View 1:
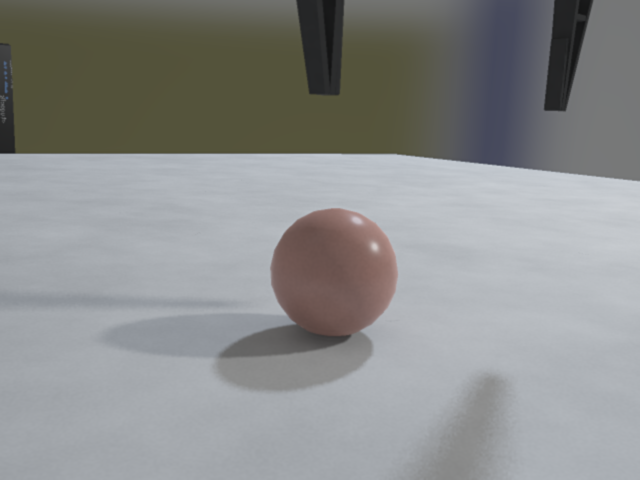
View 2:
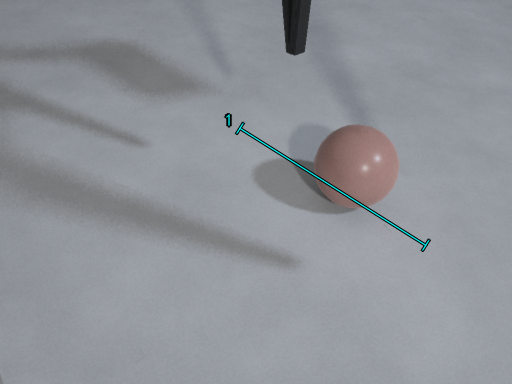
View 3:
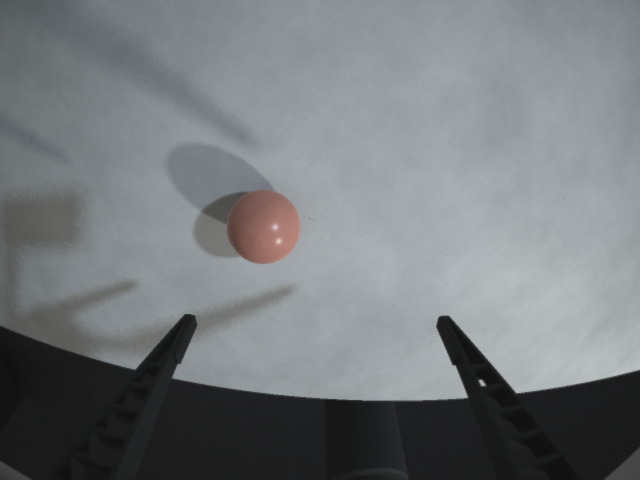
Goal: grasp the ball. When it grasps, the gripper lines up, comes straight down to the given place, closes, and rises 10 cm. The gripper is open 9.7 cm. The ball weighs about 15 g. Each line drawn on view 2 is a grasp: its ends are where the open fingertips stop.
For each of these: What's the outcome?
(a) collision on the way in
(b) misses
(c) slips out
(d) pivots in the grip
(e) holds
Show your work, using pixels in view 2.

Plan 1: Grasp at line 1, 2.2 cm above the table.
Open fingertips: (239, 128) and (425, 245)
Way in: clear.
Between the pads: nothing. They close 0.2 cm to the side of it.
Answer: b
